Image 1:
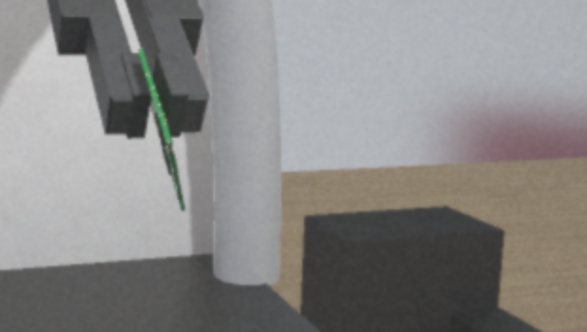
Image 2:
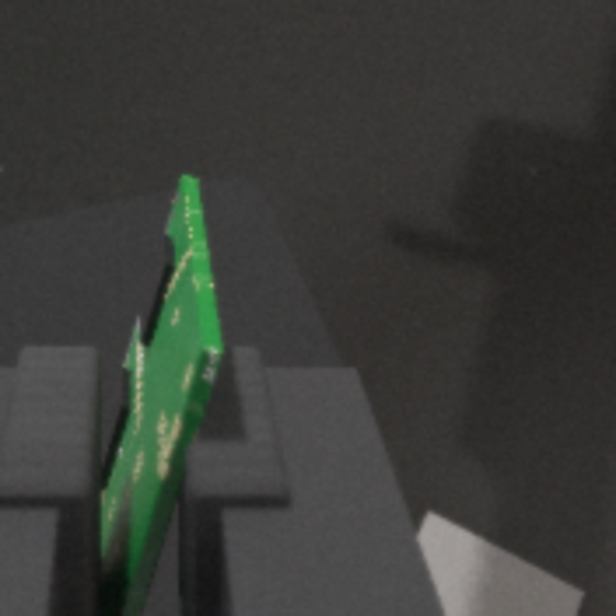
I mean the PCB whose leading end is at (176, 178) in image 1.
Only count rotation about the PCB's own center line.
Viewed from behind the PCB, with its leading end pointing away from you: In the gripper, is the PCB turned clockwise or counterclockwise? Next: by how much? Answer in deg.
17 deg clockwise
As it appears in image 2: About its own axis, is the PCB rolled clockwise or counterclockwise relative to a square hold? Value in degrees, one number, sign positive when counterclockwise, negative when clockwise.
-17
